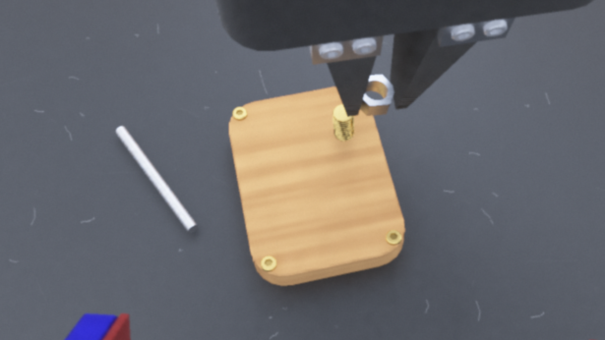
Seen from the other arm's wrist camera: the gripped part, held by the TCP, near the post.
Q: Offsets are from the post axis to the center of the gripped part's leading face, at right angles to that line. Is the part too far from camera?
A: Yes
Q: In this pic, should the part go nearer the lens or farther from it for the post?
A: Nearer
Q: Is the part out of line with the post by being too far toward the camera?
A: No
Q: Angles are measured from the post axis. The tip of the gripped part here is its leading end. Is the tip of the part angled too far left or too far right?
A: Too far left
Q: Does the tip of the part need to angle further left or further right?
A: Further right
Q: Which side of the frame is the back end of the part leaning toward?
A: Right
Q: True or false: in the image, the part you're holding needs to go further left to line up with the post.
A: True
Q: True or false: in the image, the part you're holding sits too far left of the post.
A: False
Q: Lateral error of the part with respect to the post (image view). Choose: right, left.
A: Right
